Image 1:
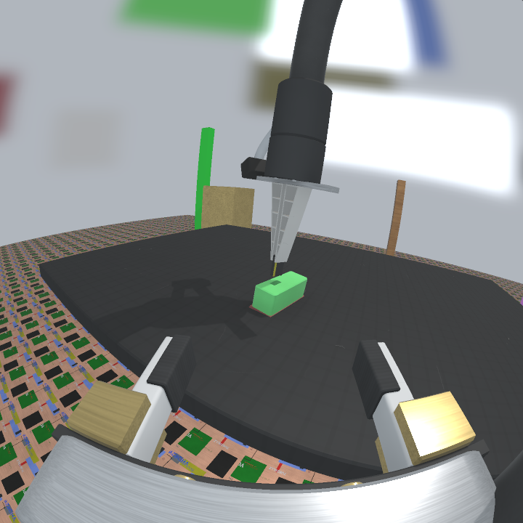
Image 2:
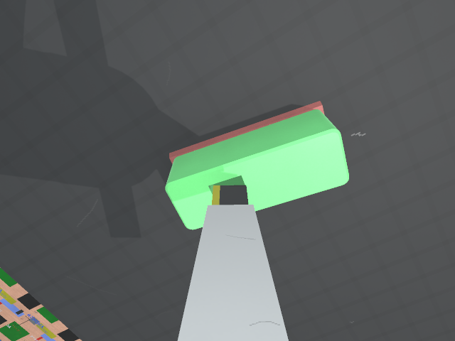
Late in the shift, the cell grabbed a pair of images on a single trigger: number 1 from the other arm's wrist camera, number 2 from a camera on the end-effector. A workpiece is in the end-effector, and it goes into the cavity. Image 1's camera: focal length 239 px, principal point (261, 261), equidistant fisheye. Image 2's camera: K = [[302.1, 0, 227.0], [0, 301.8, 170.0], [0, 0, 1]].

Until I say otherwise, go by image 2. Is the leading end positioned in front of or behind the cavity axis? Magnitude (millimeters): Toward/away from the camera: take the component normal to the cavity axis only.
in front, 3.7 mm

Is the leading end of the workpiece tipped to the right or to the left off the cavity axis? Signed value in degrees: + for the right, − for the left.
1

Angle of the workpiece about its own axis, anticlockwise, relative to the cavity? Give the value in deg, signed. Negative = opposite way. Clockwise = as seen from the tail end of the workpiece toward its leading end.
-19

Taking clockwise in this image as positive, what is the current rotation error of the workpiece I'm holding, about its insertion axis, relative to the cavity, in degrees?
+19°

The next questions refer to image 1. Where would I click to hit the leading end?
(276, 275)

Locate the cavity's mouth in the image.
(275, 282)

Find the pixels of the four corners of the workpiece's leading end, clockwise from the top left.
(270, 275), (279, 273), (281, 275), (272, 276)

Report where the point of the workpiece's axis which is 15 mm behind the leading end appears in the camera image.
(277, 264)

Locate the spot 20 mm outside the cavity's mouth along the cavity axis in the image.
(278, 268)

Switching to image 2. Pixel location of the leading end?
(229, 190)

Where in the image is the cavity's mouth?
(227, 186)

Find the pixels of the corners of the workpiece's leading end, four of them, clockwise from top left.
(213, 185), (246, 184), (246, 195), (213, 195)

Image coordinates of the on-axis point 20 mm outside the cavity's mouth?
(227, 211)

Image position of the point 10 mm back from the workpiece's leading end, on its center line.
(230, 202)

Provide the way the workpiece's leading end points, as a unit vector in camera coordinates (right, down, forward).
[0.00, -0.45, 0.89]

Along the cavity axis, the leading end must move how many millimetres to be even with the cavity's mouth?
8.8 mm

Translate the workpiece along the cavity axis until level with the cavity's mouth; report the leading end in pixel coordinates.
(229, 180)

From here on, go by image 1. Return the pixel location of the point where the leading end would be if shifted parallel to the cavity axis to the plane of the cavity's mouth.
(274, 281)

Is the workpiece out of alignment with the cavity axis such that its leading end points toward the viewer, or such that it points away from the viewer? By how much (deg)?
toward, 1°
